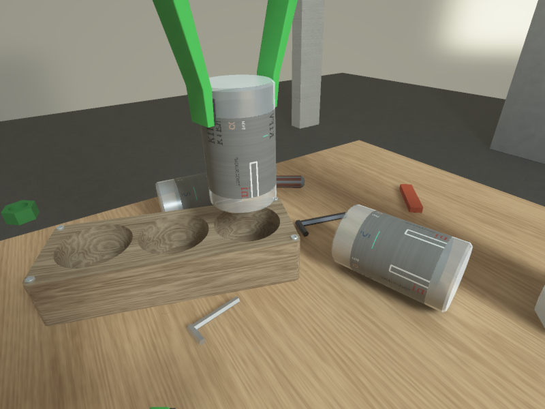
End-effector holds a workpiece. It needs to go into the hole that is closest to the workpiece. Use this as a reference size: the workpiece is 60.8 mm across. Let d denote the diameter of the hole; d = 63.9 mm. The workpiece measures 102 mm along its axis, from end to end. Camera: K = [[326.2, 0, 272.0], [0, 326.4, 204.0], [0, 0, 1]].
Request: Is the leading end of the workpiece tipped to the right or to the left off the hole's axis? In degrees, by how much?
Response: 0°
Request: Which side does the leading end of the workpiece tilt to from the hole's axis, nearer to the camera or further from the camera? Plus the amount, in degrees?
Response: 0°
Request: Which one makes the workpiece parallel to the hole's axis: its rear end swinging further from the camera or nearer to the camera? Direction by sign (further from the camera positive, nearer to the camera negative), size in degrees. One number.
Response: 0
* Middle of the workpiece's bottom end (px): (243,197)
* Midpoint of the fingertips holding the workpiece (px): (237,113)
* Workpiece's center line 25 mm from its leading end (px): (241,172)
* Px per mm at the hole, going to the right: 1.0
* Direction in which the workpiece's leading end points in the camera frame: [0.02, 0.86, 0.51]
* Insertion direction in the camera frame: [0.02, 0.86, 0.50]
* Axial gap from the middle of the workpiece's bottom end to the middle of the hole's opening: 27.7 mm
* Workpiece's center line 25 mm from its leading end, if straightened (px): (241,172)
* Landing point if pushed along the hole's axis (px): (245,222)
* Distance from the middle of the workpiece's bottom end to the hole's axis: 1.6 mm
